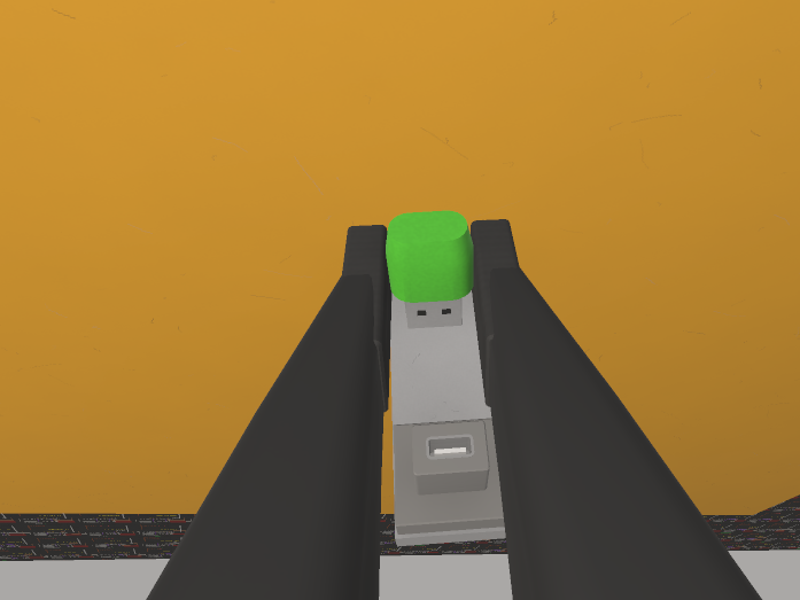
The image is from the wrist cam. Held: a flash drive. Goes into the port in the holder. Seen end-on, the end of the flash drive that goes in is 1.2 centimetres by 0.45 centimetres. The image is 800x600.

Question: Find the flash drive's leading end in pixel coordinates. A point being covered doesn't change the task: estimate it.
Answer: [434, 319]
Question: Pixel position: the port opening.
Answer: [450, 446]
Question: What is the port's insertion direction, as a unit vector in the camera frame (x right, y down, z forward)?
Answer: [0.01, 0.61, 0.79]
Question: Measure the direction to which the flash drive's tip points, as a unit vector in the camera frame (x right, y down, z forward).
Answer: [0.04, 0.70, 0.71]
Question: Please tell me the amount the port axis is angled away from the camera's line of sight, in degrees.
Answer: 19 degrees
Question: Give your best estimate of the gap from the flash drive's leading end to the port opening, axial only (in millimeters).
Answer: 71.3 mm
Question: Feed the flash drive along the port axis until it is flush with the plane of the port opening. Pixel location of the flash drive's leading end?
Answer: [439, 433]
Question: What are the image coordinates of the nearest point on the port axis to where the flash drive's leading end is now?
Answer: [449, 335]
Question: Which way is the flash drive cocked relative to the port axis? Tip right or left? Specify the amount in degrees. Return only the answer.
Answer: right, 1 degree
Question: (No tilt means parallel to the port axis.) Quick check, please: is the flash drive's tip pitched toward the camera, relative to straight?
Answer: Yes
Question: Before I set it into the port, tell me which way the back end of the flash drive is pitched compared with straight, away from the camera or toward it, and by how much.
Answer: Away from the camera by 7°
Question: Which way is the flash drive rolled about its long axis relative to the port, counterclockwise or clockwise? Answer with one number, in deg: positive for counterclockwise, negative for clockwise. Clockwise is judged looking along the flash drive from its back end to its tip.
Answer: -1
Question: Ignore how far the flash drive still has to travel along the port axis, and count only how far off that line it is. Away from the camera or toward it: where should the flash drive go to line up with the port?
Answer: Toward it
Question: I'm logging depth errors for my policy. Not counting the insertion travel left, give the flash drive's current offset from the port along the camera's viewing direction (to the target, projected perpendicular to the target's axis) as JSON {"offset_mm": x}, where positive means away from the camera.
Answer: {"offset_mm": 4.1}
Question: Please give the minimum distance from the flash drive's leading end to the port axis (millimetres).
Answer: 5.1 mm
